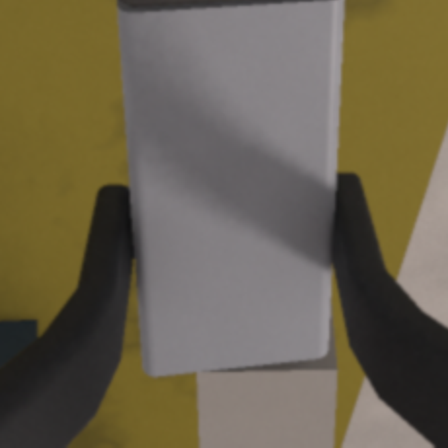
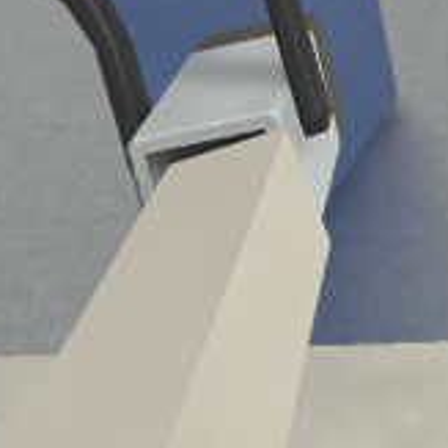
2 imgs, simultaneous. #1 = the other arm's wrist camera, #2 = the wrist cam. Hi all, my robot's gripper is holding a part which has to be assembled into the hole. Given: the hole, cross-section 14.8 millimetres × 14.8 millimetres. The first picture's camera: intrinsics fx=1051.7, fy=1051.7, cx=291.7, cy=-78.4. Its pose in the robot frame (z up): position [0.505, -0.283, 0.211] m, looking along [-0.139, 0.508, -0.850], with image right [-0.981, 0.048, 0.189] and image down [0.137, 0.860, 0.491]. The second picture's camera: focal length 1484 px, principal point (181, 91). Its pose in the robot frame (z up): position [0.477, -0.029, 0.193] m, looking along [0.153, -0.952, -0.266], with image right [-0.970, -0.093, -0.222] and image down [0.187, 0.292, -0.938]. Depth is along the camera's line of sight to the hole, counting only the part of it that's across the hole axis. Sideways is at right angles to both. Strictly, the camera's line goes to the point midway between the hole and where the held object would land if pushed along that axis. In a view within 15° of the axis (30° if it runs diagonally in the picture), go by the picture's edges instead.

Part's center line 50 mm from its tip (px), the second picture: (170, 407)
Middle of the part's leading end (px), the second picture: (249, 203)
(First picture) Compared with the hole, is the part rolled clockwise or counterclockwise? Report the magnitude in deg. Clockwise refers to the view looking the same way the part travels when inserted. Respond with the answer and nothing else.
Counterclockwise, 6°
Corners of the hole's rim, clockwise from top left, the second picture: (143, 153), (265, 128), (296, 247), (176, 270)
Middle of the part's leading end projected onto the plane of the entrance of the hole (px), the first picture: (266, 293)
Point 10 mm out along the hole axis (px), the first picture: (230, 363)
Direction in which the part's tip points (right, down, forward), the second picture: [0.17, -0.26, 0.95]
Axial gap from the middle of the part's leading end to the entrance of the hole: 3.3 mm
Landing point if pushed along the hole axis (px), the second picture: (253, 194)
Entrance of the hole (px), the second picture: (220, 200)
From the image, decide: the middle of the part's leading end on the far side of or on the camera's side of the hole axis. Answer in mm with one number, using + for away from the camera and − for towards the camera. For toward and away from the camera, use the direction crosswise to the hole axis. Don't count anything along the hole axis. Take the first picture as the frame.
0.5
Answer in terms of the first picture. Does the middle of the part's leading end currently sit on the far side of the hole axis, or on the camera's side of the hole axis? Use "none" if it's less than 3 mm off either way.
none
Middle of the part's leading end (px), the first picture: (266, 315)
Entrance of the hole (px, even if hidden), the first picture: (229, 297)
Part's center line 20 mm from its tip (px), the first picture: (265, 437)
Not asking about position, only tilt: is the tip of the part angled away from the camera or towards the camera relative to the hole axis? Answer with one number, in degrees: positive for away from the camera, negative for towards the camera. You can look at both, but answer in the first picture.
0
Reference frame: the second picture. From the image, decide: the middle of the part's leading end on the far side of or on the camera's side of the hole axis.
Camera's side
